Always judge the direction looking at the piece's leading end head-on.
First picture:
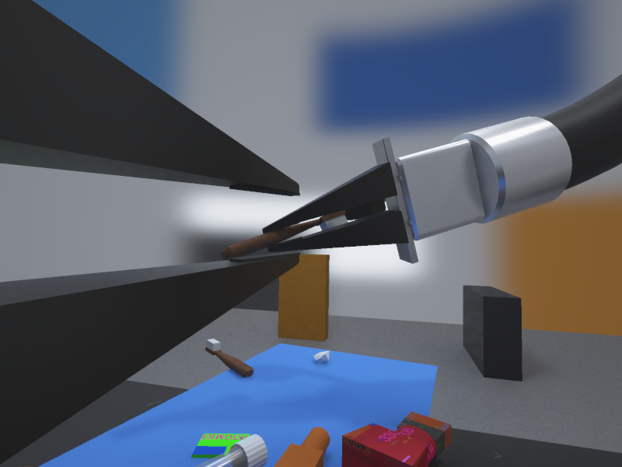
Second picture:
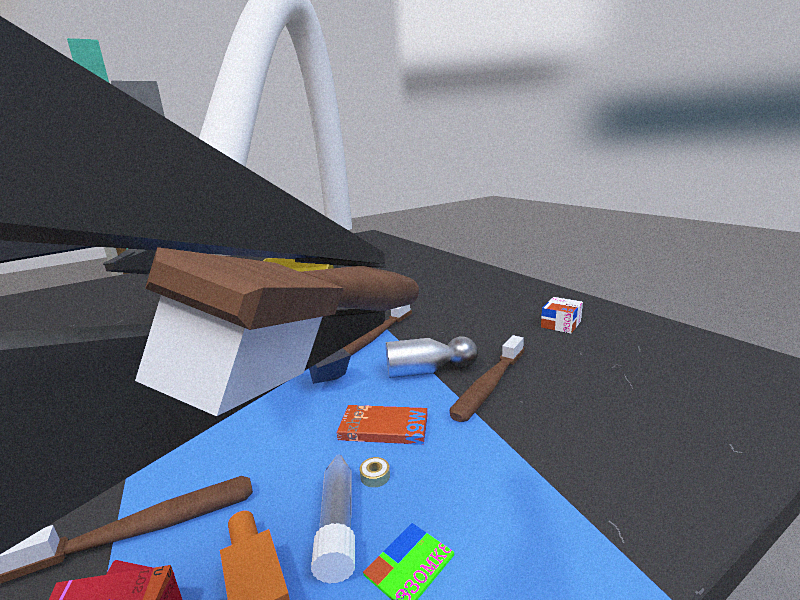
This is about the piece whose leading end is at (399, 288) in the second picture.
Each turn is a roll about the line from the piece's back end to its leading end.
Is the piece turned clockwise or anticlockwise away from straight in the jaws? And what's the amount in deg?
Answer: 19° anticlockwise
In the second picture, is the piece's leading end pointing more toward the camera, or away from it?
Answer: away
